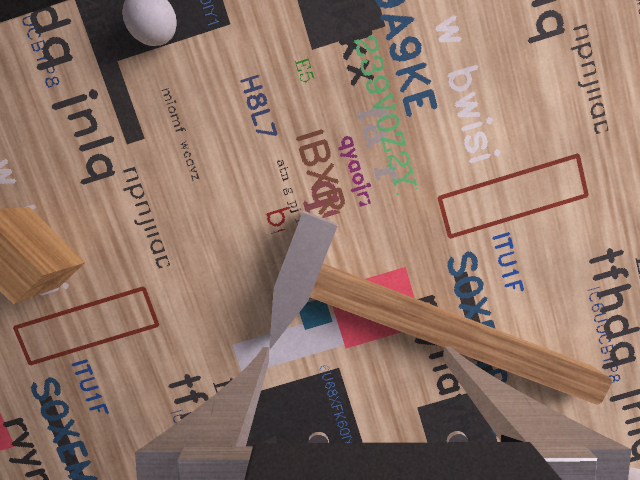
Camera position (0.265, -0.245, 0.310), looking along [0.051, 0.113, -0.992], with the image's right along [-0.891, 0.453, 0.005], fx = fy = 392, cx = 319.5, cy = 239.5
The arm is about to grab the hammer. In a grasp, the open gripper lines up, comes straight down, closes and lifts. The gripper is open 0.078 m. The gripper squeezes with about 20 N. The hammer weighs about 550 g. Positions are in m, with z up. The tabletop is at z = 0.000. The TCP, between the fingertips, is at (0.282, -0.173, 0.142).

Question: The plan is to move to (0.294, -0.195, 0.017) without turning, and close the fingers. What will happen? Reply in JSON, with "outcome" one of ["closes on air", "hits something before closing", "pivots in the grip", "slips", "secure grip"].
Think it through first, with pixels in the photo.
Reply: Open fingertips: (262, 267) and (365, 267)
Their height above the table: 0.017 m
Way in: clear.
The fingers overlap it by 0.010 m from their tips.
Width at the pads: 0.035 m
Once gripped, the pads press on it about 20° from head-on.
Weight: about 550 g
Center of mass: (321, 278), 0.015 m horizontally from the middle of where it's gripped
The pads can hold that.
Answer: {"outcome": "secure grip"}
